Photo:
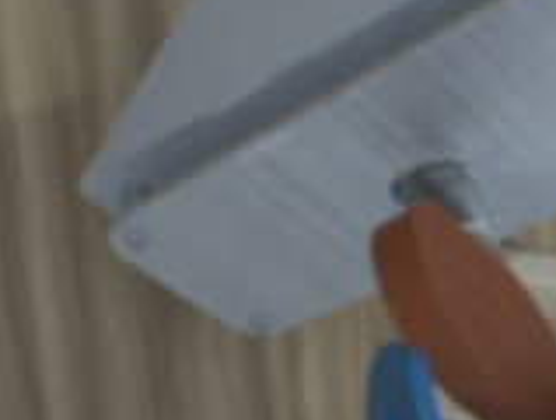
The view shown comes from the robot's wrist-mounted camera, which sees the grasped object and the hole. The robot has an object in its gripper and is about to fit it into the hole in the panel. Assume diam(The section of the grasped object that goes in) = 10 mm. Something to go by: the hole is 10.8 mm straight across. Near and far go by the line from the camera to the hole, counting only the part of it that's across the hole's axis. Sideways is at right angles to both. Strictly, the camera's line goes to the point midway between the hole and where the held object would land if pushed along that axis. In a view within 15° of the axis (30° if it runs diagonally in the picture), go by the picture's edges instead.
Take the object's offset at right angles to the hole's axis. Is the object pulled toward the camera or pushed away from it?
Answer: pulled

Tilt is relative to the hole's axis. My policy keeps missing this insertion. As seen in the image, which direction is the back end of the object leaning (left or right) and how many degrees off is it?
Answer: Right, 4 degrees

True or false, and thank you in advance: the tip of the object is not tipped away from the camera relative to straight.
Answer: False

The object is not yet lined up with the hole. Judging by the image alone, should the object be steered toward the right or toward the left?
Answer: Toward the left
